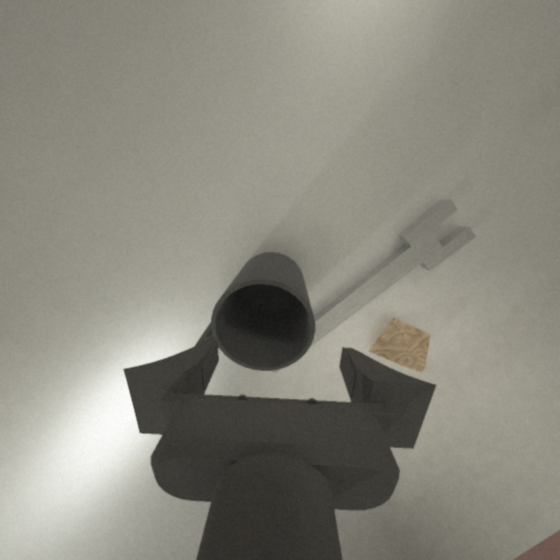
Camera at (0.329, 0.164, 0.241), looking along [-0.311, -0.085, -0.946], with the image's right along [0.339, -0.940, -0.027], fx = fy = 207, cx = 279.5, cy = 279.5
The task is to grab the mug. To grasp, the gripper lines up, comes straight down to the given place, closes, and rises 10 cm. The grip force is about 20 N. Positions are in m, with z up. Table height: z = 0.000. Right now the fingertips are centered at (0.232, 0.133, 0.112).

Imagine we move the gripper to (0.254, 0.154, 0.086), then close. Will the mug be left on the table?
No.
